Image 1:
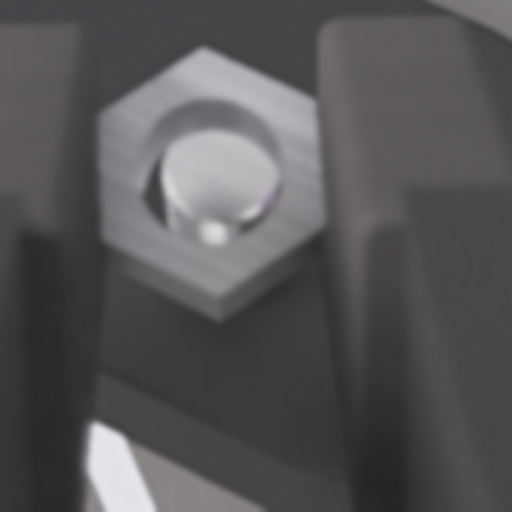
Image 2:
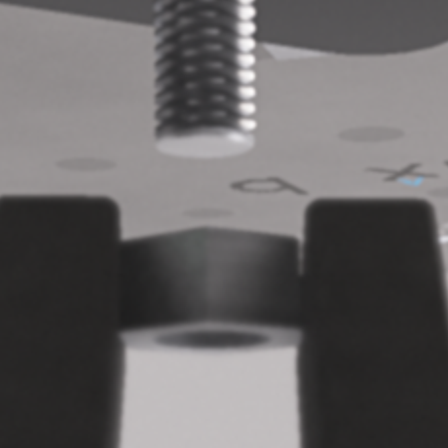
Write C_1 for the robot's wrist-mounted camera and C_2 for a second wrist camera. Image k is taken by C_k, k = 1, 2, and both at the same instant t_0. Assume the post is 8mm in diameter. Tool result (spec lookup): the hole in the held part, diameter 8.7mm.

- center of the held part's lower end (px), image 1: [213, 200]
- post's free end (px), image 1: [222, 165]
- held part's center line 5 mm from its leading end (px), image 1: [211, 177]
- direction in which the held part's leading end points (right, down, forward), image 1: [0.03, 0.44, 0.90]
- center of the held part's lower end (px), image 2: [211, 248]
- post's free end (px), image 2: [203, 147]
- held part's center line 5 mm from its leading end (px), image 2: [211, 315]
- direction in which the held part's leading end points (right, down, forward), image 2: [-0.01, -0.98, 0.17]
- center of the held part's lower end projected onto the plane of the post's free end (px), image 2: [210, 130]
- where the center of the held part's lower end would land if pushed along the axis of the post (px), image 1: [216, 245]

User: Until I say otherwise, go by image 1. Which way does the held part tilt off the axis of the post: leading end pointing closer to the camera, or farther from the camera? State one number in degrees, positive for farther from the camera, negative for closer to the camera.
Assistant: 4

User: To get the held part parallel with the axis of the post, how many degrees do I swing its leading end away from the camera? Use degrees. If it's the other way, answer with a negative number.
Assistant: -4

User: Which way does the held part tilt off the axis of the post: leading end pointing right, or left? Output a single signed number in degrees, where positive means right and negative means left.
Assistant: 0

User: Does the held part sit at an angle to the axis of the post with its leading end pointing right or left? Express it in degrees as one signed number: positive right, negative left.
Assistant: 0

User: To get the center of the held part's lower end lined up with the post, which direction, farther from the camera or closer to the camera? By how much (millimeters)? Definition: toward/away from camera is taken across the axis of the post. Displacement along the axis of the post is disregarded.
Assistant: farther, 5.4 mm

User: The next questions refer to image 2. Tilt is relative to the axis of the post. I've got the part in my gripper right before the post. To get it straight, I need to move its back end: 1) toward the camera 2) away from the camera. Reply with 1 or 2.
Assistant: 2
